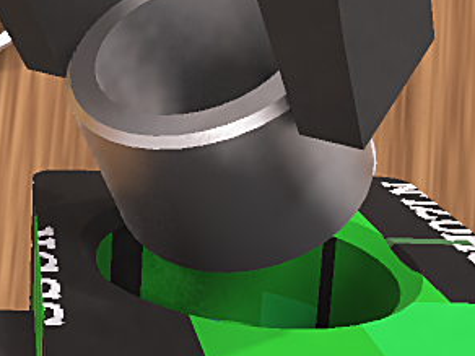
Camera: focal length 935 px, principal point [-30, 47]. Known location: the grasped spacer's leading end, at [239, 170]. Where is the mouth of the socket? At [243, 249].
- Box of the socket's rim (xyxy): [96, 198, 402, 319]
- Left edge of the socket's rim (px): [98, 232]
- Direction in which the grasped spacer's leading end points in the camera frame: [0.40, 0.75, 0.53]
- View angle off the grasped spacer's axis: 45°
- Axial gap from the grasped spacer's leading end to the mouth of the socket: 8.4 mm
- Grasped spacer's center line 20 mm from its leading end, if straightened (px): [250, 4]
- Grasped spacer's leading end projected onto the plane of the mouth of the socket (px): [234, 236]
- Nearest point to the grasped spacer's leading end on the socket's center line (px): [247, 181]

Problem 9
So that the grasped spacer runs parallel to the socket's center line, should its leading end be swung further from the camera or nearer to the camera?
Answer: Nearer

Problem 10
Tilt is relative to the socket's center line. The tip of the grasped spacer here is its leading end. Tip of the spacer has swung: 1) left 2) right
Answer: 2

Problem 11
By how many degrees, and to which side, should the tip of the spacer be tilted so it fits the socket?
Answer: 16° to the left

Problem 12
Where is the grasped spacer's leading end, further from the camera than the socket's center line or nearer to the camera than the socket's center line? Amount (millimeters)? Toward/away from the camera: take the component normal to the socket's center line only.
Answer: Further, 4.0 mm

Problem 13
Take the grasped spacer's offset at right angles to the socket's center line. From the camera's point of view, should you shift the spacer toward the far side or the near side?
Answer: The near side
